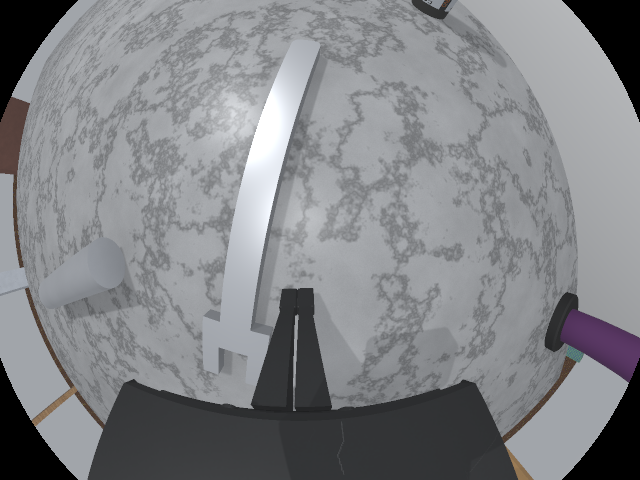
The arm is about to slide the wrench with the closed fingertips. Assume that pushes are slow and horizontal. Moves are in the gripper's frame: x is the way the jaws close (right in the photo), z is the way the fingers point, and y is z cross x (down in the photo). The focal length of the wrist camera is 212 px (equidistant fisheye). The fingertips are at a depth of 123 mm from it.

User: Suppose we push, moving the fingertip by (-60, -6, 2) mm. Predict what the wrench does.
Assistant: It slides, and turns clockwise by about 20° (seen from above).
